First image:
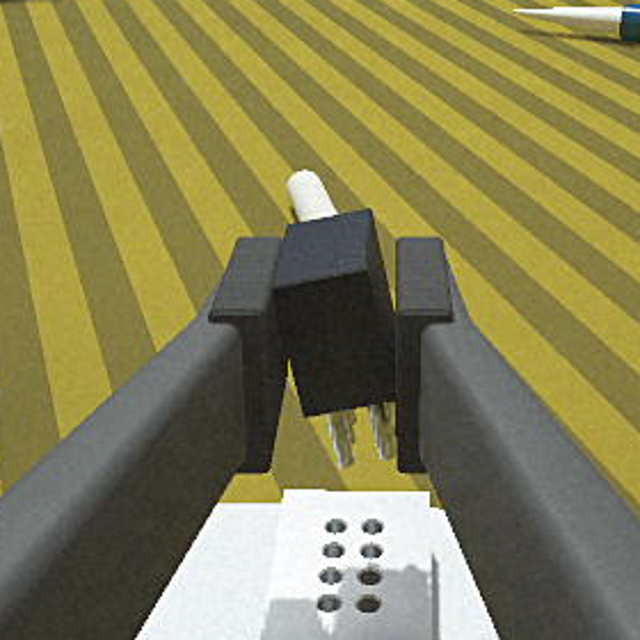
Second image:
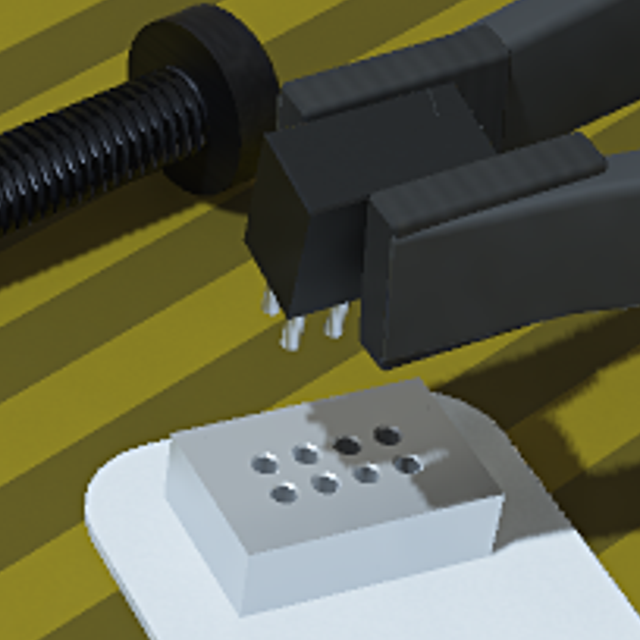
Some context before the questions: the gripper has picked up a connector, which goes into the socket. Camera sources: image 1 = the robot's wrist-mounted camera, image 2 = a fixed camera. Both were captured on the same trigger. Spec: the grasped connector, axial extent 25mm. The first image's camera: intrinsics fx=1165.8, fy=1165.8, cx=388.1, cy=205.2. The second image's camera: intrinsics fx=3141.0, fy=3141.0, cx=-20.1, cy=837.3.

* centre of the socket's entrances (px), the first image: [351, 563]
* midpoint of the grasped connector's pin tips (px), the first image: [368, 428]
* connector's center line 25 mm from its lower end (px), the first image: [324, 247]
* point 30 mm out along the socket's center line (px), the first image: [348, 366]
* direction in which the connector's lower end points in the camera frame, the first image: [0.21, 0.93, 0.31]
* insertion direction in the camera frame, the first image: [0.00, 0.92, 0.39]
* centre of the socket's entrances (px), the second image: [336, 463]
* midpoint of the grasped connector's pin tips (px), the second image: [344, 306]
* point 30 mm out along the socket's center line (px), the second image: [373, 247]
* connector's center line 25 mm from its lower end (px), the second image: [383, 148]
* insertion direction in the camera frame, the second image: [-0.04, 0.67, 0.75]
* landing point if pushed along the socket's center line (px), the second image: [320, 451]
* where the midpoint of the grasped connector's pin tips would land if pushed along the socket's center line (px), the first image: [370, 559]
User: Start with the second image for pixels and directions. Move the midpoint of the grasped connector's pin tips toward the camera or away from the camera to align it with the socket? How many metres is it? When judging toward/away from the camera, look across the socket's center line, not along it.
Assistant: toward, 0.0016 m
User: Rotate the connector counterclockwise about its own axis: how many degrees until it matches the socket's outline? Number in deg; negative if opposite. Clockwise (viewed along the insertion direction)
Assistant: -1.2
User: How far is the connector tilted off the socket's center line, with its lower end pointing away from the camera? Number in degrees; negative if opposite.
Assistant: 12.3
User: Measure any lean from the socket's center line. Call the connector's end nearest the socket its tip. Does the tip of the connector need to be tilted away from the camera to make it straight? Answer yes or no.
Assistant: no
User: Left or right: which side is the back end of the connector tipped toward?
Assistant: Right
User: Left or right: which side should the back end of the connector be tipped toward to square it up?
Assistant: Left
